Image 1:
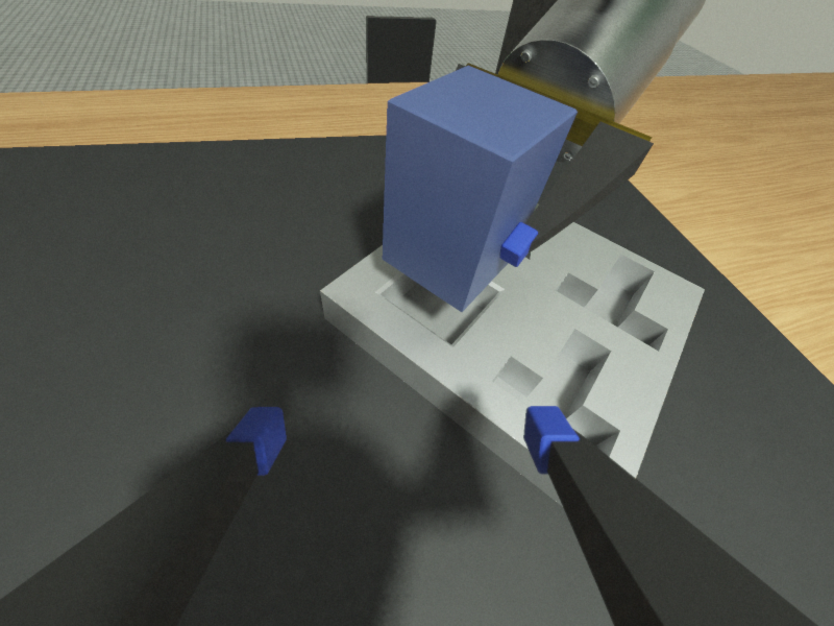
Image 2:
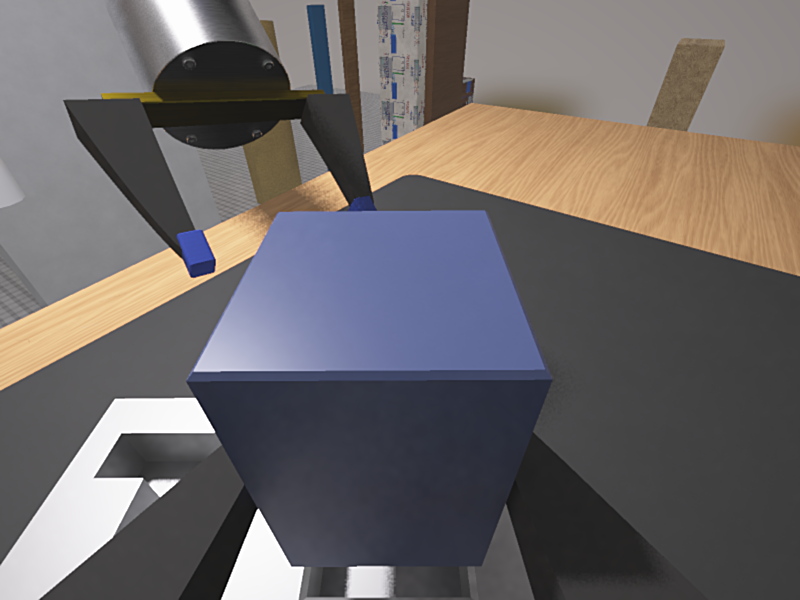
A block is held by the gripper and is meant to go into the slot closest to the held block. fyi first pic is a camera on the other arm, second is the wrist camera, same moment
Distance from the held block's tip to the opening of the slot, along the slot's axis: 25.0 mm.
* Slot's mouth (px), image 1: [441, 290]
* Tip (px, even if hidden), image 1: [449, 259]
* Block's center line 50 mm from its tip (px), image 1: [469, 175]
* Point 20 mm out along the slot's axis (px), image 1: [447, 266]
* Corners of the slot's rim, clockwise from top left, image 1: [380, 291], [433, 247], [500, 289], [452, 343]
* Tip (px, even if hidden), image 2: [388, 474]
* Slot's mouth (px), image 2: [390, 507]
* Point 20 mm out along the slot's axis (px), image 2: [388, 481]
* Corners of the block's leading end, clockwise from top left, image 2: [324, 409], [456, 408], [476, 563], [296, 563]
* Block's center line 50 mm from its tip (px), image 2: [382, 369]
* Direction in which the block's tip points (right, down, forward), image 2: [0.01, 0.77, 0.63]
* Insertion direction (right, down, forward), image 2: [0.01, 0.77, 0.64]
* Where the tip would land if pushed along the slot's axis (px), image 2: [390, 508]
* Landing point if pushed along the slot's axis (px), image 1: [441, 290]
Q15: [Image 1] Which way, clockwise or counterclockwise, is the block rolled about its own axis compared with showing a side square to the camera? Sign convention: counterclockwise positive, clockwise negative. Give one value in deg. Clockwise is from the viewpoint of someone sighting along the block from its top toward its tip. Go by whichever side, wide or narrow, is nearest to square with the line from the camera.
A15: -26
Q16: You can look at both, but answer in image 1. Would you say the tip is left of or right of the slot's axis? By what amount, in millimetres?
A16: 0 mm
